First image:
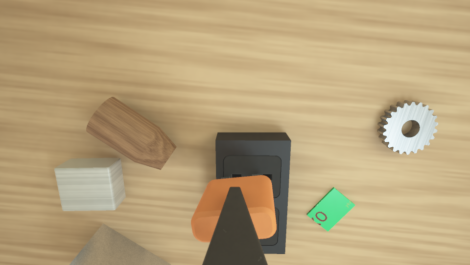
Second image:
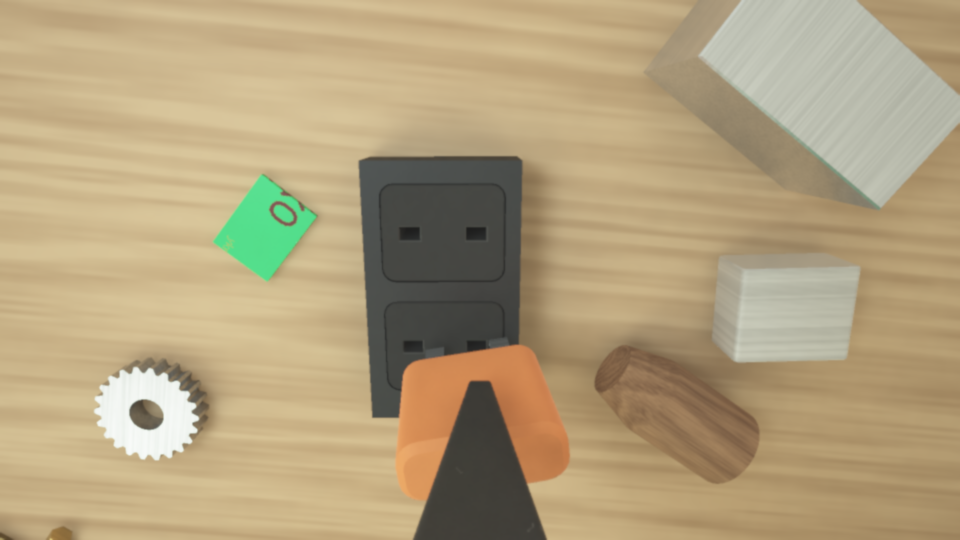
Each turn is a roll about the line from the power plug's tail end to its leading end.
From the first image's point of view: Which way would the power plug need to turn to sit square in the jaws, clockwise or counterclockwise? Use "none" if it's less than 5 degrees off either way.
Clockwise
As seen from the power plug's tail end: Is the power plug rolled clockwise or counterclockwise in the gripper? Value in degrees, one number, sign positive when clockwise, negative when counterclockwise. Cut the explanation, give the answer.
-7.7
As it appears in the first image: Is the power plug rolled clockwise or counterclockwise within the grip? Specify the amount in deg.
7.7 degrees counterclockwise
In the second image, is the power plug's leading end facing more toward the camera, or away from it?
Away
